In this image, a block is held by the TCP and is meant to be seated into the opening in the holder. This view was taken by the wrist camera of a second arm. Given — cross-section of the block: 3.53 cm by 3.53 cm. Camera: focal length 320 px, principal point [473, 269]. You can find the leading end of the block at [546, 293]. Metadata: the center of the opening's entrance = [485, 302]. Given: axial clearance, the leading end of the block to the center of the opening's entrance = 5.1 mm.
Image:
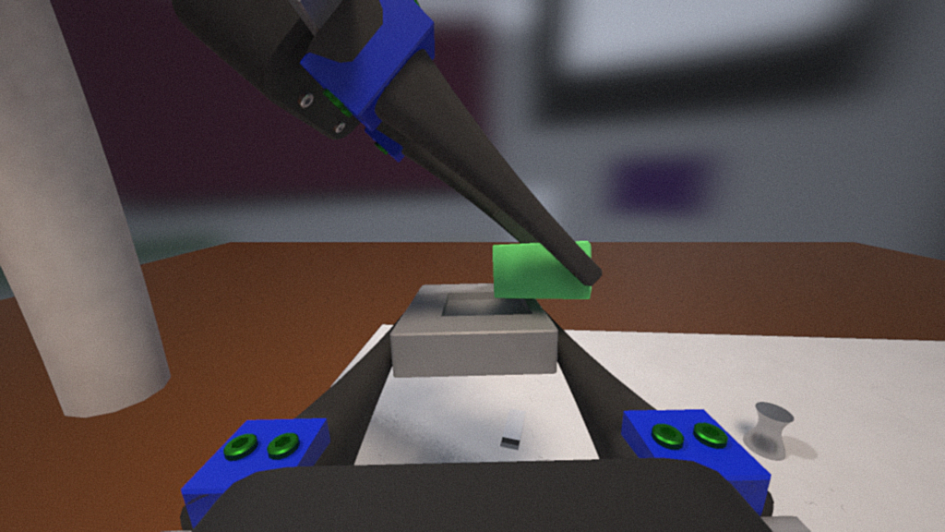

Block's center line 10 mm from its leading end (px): [545, 269]
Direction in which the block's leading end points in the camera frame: [0.03, 1.00, 0.04]
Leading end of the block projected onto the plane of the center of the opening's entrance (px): [546, 304]
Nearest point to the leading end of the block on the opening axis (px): [485, 291]
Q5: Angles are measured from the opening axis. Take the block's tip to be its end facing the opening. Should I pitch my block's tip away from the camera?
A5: Yes.
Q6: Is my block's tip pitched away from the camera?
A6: No.
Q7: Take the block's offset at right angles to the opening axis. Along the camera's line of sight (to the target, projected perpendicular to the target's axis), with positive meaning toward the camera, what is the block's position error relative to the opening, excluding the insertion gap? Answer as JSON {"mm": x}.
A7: {"mm": 2.8}
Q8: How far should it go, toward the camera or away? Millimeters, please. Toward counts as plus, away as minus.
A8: -2.8 mm
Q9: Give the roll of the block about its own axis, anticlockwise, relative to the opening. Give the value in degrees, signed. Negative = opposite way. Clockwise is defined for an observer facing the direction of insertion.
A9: -21
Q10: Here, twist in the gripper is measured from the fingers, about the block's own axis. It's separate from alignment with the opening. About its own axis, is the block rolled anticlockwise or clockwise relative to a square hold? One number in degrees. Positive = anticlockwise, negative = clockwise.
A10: -27
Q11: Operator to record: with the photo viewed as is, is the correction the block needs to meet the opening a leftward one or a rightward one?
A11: Leftward
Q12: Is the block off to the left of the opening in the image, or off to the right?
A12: It's off to the right.
